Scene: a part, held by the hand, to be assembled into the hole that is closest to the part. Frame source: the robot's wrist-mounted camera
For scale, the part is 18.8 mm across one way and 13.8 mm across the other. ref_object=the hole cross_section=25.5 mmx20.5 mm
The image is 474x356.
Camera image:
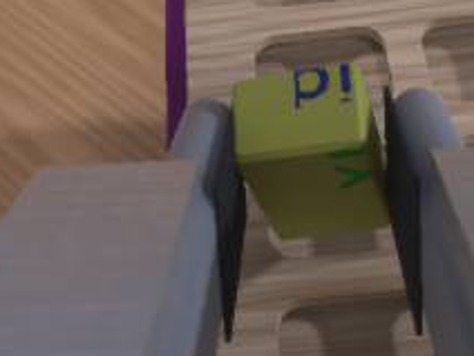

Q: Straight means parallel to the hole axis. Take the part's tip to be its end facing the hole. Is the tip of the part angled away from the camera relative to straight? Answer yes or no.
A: yes
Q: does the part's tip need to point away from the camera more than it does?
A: no
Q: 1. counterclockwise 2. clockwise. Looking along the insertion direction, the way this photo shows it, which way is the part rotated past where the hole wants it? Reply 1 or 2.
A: 2
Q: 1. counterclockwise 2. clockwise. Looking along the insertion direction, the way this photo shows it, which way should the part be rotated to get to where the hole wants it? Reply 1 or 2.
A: 1
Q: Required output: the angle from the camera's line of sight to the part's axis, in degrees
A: 28.0
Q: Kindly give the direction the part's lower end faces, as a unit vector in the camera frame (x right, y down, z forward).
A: [0.25, 0.56, 0.79]
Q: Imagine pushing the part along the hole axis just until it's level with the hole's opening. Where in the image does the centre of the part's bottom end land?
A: x=332, y=219
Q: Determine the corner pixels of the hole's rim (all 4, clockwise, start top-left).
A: x=261, y=155, x=404, y=141, x=424, y=245, x=270, y=260
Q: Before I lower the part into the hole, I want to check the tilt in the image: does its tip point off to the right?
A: Yes
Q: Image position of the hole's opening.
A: x=339, y=198
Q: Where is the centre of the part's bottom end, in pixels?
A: x=332, y=197
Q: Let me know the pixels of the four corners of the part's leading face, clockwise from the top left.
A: x=280, y=171, x=381, y=157, x=388, y=225, x=282, y=237
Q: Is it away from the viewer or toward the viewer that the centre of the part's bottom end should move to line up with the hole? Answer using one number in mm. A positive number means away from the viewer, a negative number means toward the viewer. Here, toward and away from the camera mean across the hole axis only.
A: 4.0
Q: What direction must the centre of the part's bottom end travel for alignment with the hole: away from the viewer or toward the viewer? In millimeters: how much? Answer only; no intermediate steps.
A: 4.0 mm away
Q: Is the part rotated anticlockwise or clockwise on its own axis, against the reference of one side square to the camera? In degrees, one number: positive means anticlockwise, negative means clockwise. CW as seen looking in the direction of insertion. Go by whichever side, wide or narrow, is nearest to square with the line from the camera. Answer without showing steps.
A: -16.9
